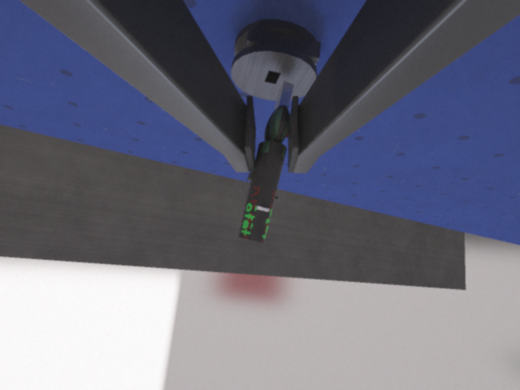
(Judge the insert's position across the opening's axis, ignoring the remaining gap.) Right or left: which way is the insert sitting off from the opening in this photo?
right
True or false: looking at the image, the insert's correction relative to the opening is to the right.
False
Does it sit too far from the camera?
No.
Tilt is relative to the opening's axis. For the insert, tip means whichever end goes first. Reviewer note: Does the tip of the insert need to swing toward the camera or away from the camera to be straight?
The tip needs to swing 4° away from the camera.
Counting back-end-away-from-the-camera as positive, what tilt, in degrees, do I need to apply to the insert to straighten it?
-4 degrees
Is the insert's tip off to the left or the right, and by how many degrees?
The right, 7°
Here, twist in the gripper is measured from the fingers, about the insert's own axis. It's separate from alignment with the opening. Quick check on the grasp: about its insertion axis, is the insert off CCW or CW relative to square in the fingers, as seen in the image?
CW
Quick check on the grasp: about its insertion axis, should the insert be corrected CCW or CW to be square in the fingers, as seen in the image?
CCW
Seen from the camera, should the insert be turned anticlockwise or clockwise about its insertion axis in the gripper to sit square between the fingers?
Anticlockwise
